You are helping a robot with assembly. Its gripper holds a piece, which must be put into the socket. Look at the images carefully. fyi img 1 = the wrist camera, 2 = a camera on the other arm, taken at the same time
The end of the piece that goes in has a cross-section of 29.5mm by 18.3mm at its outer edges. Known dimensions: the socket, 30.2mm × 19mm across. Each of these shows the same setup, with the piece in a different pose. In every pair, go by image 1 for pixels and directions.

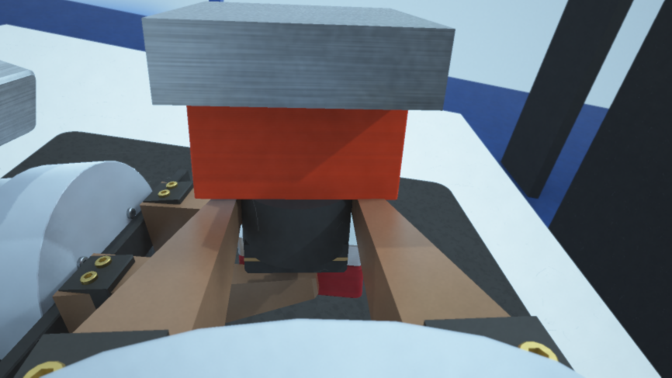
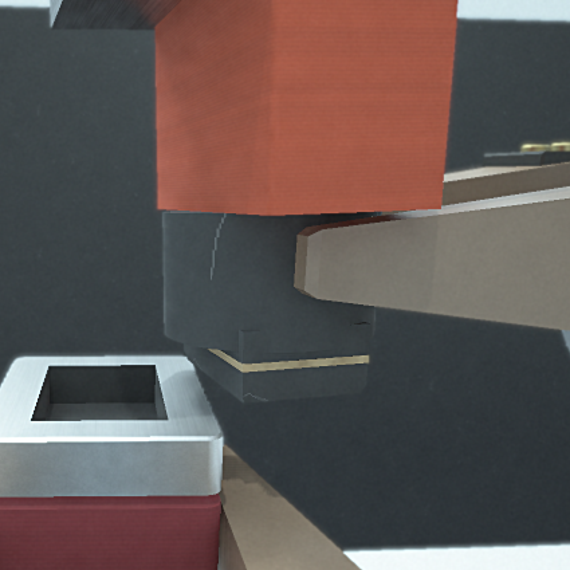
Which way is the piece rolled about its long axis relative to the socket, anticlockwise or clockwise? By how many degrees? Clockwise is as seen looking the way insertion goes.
Anticlockwise, 10°
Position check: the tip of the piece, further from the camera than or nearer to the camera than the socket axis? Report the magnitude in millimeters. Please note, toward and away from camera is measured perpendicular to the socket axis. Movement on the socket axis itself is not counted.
Nearer, 25.7 mm
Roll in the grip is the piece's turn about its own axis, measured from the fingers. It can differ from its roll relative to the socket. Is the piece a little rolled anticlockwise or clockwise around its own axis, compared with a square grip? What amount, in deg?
0°
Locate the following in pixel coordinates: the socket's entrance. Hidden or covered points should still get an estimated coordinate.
[306, 214]
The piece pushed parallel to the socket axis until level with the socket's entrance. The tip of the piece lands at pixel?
[296, 259]
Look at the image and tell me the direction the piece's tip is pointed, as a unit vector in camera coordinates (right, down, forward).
[-0.04, 0.92, 0.39]

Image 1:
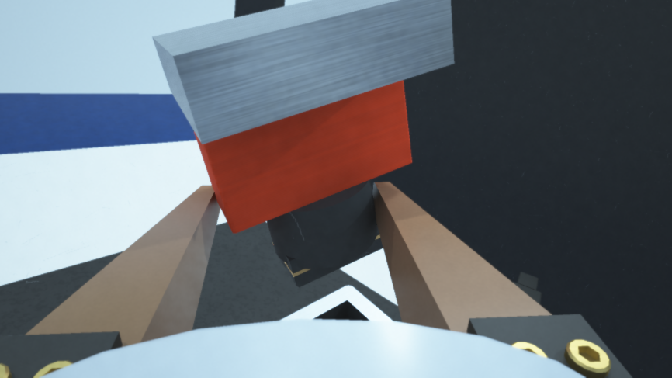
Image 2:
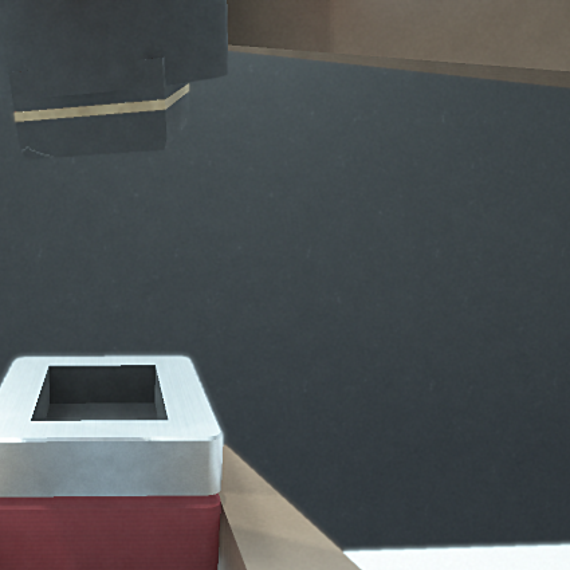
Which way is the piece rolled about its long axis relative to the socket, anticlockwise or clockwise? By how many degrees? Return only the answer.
Clockwise, 11°
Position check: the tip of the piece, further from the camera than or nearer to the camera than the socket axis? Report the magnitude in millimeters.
Nearer, 3.6 mm
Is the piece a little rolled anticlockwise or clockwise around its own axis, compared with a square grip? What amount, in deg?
Anticlockwise, 21°
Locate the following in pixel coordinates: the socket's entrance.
[331, 333]
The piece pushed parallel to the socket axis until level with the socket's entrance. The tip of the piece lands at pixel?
[329, 341]
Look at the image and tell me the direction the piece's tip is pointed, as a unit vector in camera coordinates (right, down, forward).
[0.18, 0.90, 0.40]

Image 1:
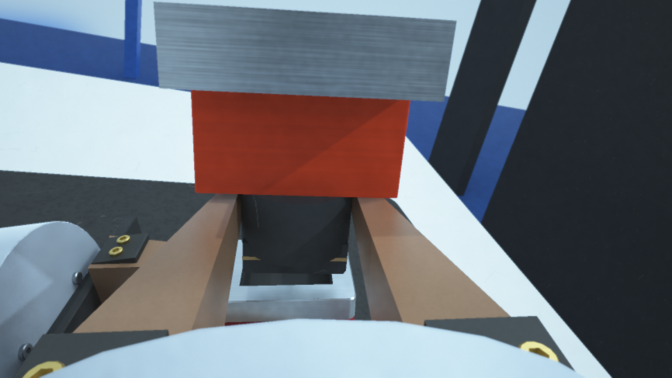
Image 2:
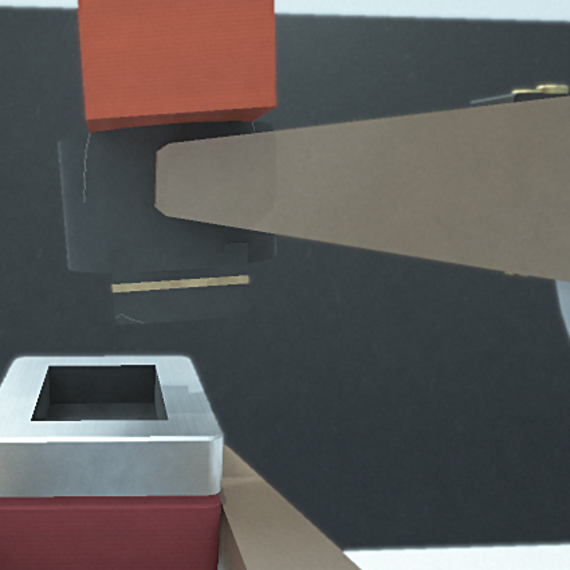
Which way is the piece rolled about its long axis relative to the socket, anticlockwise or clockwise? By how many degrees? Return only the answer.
0°
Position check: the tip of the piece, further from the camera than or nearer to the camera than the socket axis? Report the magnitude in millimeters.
Nearer, 11.4 mm
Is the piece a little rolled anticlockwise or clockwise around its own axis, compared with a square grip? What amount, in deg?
0°
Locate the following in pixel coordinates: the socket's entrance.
[286, 266]
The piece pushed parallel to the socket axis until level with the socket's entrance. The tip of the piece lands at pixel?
[294, 289]
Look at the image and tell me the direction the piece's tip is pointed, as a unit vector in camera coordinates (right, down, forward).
[-0.06, 0.94, 0.33]
